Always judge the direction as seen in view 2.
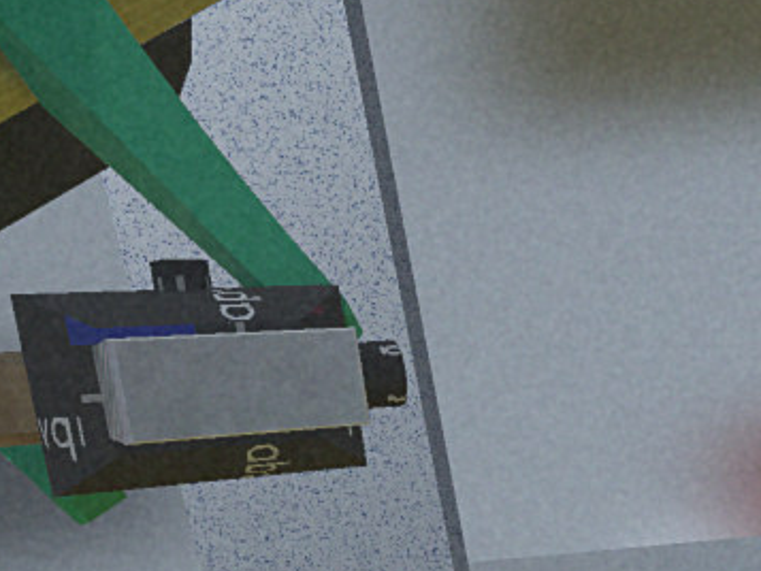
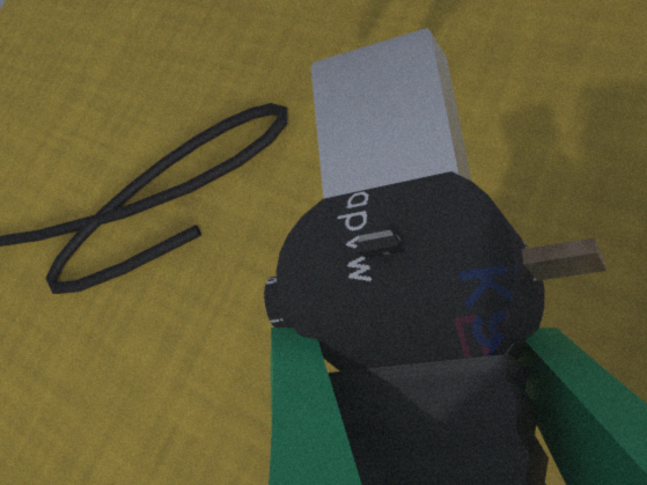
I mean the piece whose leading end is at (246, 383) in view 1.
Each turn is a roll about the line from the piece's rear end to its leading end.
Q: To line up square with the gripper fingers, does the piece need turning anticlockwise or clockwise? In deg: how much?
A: clockwise, 31°
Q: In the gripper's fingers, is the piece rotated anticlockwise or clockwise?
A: anticlockwise
